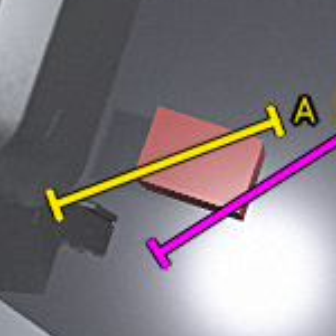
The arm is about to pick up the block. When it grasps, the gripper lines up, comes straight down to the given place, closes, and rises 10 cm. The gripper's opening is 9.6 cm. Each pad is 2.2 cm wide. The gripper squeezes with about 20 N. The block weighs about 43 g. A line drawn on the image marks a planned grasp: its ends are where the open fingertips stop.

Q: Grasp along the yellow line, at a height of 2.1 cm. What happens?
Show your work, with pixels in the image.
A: Open fingertips: (54, 204) and (275, 121)
Way in: clear.
The fingers overlap it by 1.5 cm from their tips.
Width at the pads: 5.2 cm
Once gripped, the pads press on it head-on.
Weight: about 43 g
Center of mass: (202, 166), 0.6 cm horizontally from the middle of where it's gripped
The pads can hold that.
Answer: It's held firmly, and lifts cleanly.
